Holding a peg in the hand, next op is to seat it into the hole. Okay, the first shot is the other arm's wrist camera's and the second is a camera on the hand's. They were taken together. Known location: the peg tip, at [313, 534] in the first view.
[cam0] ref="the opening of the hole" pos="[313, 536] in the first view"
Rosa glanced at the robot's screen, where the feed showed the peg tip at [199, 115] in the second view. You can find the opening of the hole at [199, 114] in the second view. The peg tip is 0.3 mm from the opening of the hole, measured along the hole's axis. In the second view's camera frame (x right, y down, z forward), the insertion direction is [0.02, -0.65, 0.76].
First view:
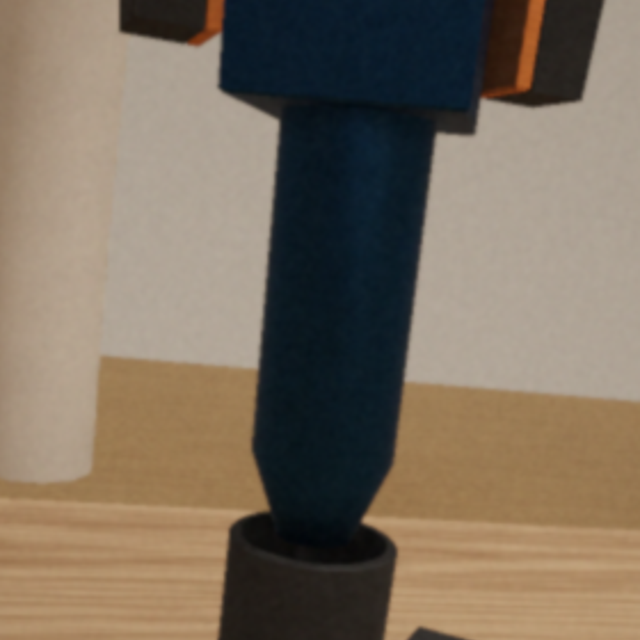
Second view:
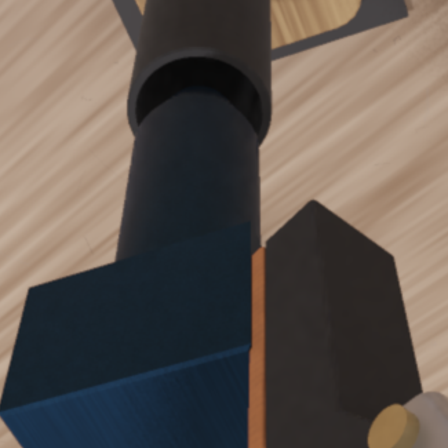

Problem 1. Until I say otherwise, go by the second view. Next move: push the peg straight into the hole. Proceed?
Yes. It's lined up and straight, so slide it straight in.

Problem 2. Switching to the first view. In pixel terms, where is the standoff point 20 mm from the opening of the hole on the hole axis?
[329, 417]

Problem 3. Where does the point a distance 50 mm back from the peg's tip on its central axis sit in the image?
[347, 220]

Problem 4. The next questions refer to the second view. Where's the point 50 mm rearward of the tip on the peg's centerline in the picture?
[187, 276]

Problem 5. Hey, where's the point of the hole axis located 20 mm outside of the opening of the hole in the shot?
[193, 172]

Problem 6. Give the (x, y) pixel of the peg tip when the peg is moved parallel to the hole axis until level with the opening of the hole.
[199, 114]

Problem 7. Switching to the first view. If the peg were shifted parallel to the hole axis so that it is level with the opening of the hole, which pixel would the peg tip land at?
[313, 536]

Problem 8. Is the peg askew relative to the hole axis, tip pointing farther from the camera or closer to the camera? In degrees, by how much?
Farther, 0.9 deg
